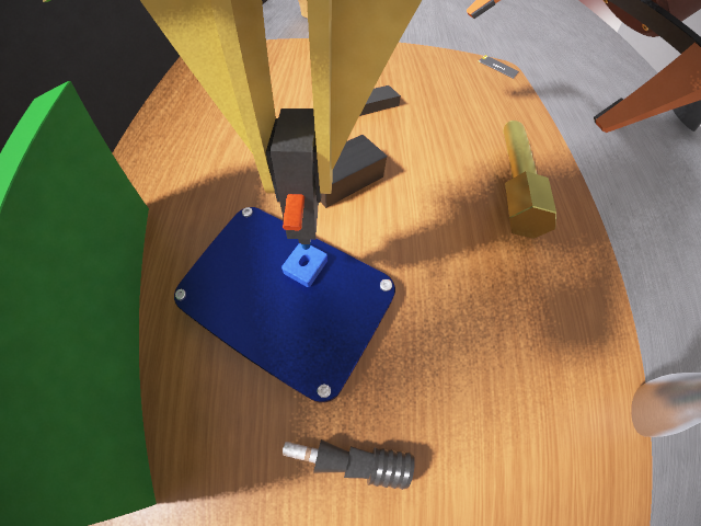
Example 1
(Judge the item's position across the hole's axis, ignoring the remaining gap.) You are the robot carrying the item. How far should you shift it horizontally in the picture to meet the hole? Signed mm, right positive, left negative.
-2 mm

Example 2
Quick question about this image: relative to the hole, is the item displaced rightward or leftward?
It's displaced rightward.

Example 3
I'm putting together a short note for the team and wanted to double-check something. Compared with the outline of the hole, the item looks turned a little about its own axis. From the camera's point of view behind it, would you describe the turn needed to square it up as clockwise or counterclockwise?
Clockwise

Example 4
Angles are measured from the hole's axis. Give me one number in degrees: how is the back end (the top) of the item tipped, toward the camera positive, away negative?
+3°

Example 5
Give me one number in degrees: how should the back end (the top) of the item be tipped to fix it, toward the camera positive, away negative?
-3°

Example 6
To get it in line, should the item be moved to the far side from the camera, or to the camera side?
To the far side from the camera, 2 mm.
